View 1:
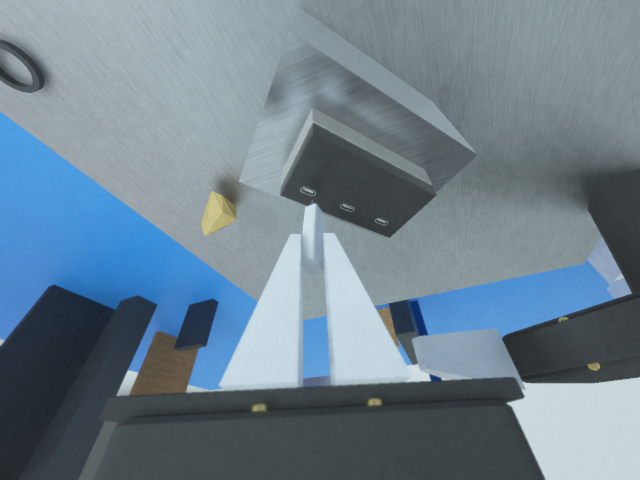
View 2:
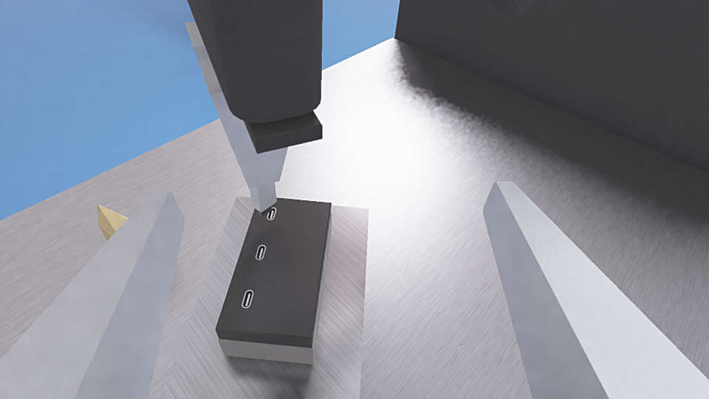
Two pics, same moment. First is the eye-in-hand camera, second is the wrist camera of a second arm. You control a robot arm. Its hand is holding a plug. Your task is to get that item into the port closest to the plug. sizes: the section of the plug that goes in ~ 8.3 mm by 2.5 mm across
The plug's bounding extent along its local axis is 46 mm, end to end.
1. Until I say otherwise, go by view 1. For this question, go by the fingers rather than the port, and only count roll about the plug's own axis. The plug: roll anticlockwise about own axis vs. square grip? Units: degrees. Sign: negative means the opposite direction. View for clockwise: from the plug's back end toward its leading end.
27
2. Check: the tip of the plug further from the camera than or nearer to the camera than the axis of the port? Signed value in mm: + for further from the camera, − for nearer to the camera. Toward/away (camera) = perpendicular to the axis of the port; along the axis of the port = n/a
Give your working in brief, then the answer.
View 1: leading end at (315, 204), port at (308, 191)
View 2: leading end at (266, 212), port at (271, 213)
Let g be the gap along the axis, d the offset away from view 1's camera, and s the offset to the right in view 1
s ≈ 4.7 mm
In view 1 it looks 7.5 mm out along the axis: 0.61 g + 0.79 d - 0.02 s = 7.5
In view 2 it looks 1.0 mm out along the axis: 0.67 g - 0.12 d - 0.73 s = 1.0
Solving: g = 7.3 mm, d = 4.0 mm
Answer: 4.0
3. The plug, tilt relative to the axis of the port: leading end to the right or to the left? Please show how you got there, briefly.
Leading end at (315, 204)
30 mm back along its center line: (313, 241)
If it were straight, that would be at (316, 242)
The difference has a component of 2.8 px to the left
At about 1.91 px/mm, that's 2.8 / 1.91 = 1.5 mm
Its back end leans asin(1.5 / 30) = 3° that way, so its leading end points to the right
Answer: Right
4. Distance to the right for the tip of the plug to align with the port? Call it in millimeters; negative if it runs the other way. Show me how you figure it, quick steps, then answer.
Leading end at (315, 204), port at (308, 191)
Gap along the axis ≈ 7.3 mm
Pushed straight in, it lands at (315, 196)
Its miss has a component of 7.6 px to the right
Scale that way ≈ 1.62 px/mm
Offset = 7.6 / 1.62 = 4.7 mm
Answer: -4.7
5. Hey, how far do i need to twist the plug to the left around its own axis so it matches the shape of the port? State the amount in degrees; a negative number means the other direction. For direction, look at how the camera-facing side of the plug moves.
35
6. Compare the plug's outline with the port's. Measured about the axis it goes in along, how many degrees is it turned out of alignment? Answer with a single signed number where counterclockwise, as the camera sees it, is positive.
-35 degrees
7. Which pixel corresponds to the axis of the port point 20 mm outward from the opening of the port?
(307, 213)
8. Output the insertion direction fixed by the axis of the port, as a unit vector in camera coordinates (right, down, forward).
[-0.02, -0.75, 0.66]
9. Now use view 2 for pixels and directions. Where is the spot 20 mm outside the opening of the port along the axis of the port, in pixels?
(268, 189)
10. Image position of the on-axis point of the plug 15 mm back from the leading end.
(263, 193)
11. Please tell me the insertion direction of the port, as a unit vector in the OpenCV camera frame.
[-0.05, 0.69, 0.72]
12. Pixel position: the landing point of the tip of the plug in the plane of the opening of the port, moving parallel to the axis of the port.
(267, 221)
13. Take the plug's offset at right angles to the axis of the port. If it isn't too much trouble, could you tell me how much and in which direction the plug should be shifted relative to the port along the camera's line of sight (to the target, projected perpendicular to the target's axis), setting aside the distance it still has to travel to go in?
5.2 mm away from the camera
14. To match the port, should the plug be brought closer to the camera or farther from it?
Farther
